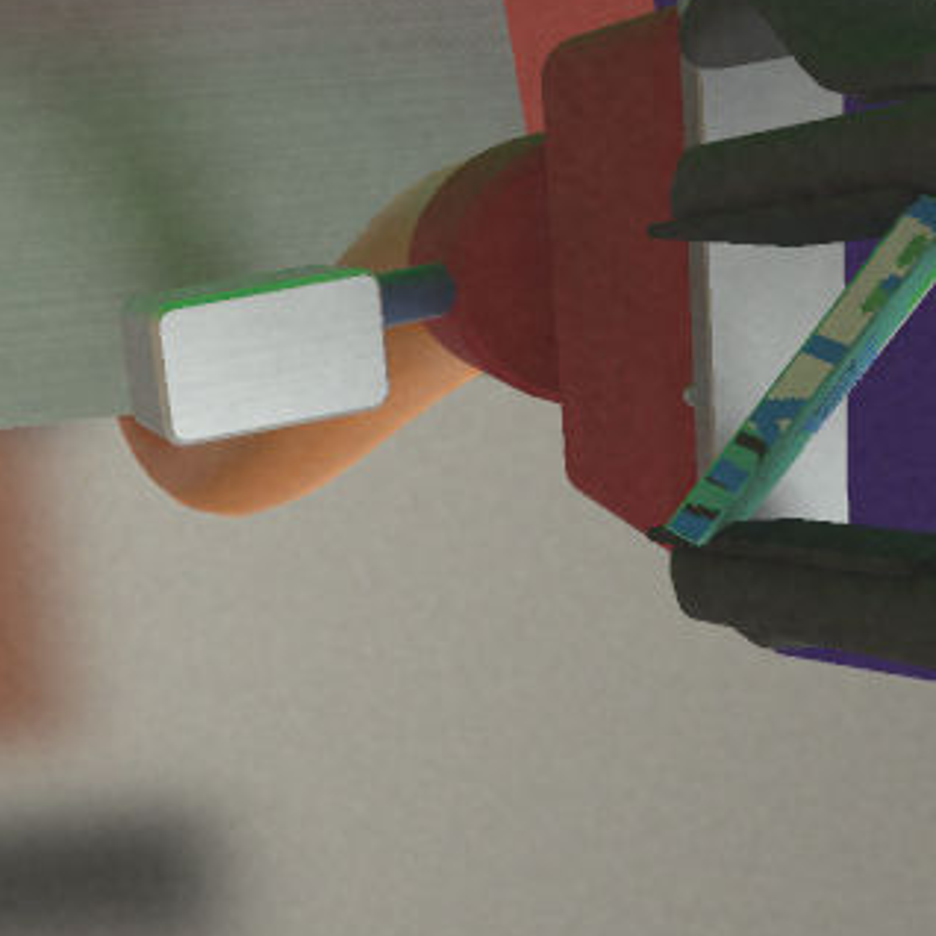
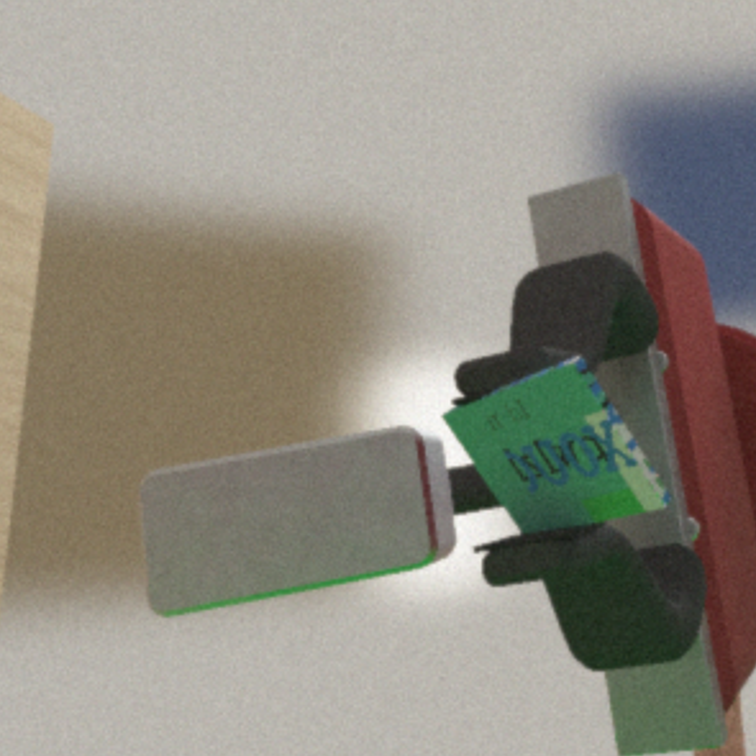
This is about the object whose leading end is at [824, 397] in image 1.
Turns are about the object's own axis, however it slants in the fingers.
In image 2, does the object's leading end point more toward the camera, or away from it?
toward
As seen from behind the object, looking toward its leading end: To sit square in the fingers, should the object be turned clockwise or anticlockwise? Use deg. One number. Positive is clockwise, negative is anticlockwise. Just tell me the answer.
-29
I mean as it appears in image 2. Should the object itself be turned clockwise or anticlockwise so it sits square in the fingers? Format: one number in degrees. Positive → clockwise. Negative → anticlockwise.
29
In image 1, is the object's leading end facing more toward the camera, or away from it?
away
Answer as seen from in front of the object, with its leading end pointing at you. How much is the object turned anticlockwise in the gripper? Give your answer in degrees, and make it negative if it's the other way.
29
